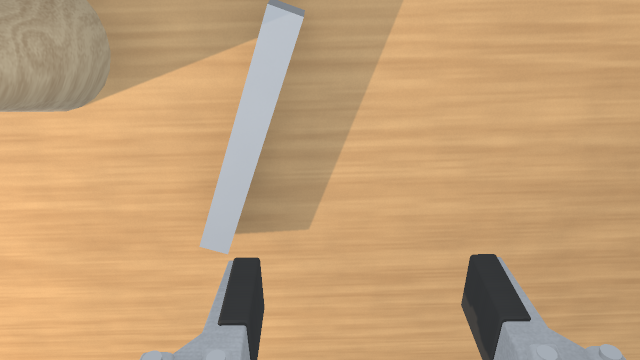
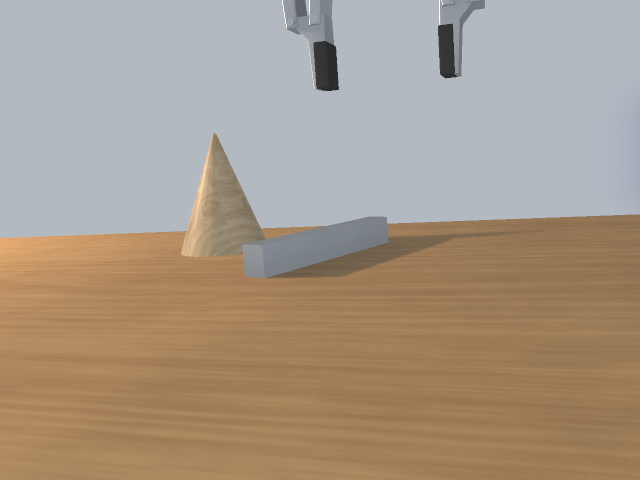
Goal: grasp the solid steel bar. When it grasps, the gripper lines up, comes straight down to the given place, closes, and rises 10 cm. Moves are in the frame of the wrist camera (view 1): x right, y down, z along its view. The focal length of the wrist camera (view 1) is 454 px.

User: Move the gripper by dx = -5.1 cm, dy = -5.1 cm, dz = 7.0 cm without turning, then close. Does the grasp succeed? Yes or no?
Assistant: No
